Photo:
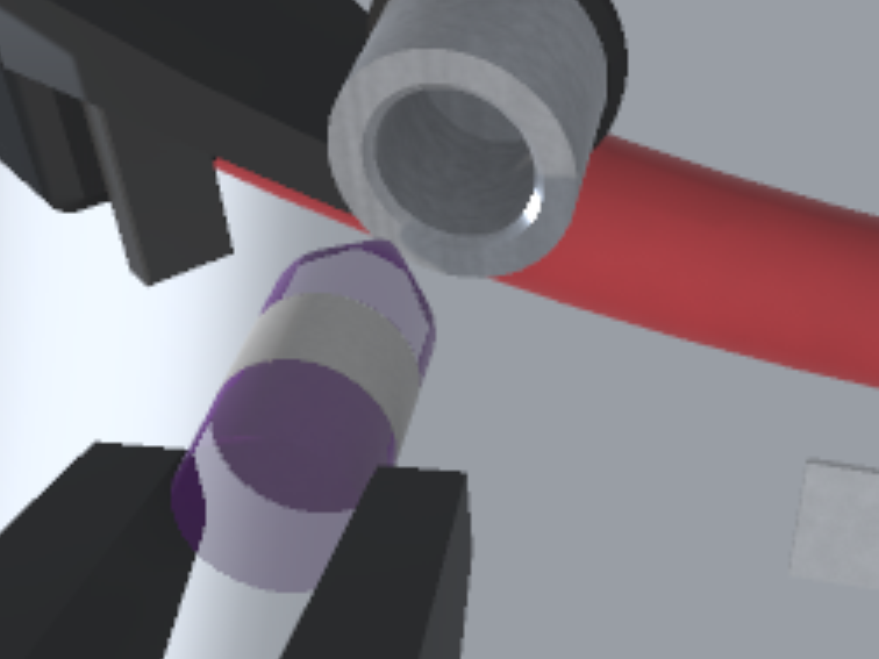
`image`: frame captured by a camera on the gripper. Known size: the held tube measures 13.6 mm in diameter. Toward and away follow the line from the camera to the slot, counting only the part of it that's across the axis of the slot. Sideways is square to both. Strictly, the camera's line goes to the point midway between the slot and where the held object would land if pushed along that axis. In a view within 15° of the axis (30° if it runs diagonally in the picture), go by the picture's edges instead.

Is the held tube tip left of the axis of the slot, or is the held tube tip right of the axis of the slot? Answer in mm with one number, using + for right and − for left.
-2.7
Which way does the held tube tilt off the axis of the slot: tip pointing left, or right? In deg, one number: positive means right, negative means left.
0
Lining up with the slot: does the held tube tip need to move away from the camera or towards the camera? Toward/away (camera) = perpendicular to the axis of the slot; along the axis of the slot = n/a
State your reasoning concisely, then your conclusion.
Tip at x=382, y=256, slot at x=453, y=170
Gap along the axis ≈ 3.6 mm
Pushed straight in, it lands at x=392, y=234
Its miss has a component of 84.1 px away from the camera
Scale that way ≈ 9.23 px/mm
Offset = 84.1 / 9.23 = 9.1 mm
=> towards
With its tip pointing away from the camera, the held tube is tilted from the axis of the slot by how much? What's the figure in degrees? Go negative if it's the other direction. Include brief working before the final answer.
Tip at x=382, y=256
30 mm back along its center line: x=304, y=438
If it were straight, that would be at x=288, y=475
The difference has a component of 37.3 px towards the camera
At about 9.22 px/mm, that's 37.3 / 9.22 = 4.0 mm
Its back end leans asin(4.0 / 30) = 8° that way, so its tip points away from the camera
=> 8
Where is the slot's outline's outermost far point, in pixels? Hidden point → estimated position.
x=427, y=231
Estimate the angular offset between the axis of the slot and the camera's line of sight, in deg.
33°
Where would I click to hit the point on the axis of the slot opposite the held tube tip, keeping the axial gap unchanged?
x=444, y=192
